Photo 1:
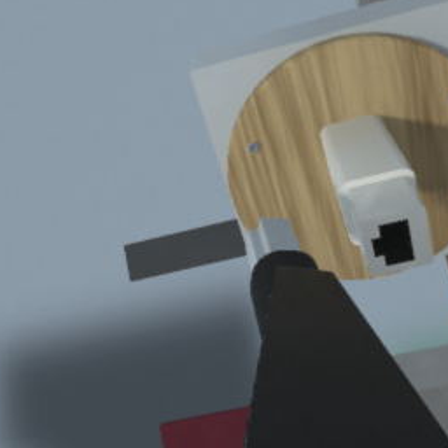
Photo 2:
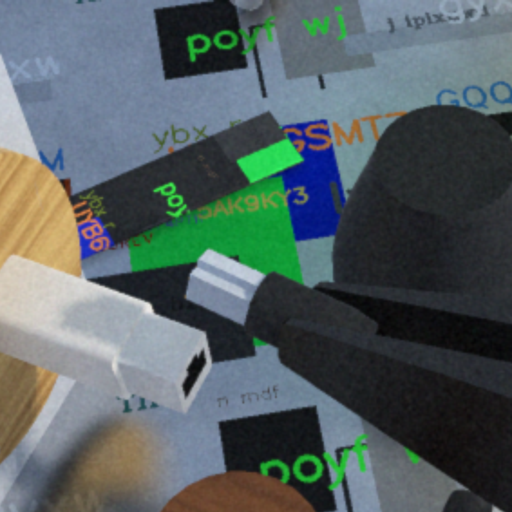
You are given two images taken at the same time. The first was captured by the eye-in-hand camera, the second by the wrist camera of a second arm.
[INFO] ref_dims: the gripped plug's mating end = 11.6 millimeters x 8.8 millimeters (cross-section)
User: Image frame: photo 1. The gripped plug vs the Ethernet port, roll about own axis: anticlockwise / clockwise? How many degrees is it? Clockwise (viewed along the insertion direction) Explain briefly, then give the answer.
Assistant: Across its tip, its midline runs from [251, 238] to [288, 240]
Matched to the Ethernet port, that would run from [252, 245] to [288, 233]
So it's rolled about 23° clockwise
So: 23 degrees clockwise
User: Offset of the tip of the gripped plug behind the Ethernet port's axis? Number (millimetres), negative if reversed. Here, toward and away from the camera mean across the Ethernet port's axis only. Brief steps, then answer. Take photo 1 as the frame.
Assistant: Photo 1: tip at [270, 239], Ethernet port at [396, 243]
Photo 2: tip at [198, 274], Ethernet port at [194, 373]
Let g be the gap along the axis, d the offset away from photo 1's camera, and s the offset to the right in photo 1
s ≈ -28.2 mm
In photo 1 it looks -11.1 mm out along the axis: 0.6 g + 0.79 d + 0.14 s = -11.1
In photo 2 it looks -6.5 mm out along the axis: 0.94 g - 0.15 d + 0.31 s = -6.5
Solving: g = 0.8 mm, d = -9.7 mm
So: -9.7
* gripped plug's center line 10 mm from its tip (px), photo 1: [278, 264]
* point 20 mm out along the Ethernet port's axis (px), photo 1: [421, 299]
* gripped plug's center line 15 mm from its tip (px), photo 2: [258, 301]
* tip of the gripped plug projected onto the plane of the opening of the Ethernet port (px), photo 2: [195, 272]
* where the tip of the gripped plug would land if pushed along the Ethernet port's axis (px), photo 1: [270, 237]
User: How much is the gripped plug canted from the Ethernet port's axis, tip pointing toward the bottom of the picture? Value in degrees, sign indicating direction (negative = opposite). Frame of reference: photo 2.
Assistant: -5
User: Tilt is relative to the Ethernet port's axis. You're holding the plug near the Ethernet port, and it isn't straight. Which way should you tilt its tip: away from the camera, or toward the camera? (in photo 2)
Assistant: away
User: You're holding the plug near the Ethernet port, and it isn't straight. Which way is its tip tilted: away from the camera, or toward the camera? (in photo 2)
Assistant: toward
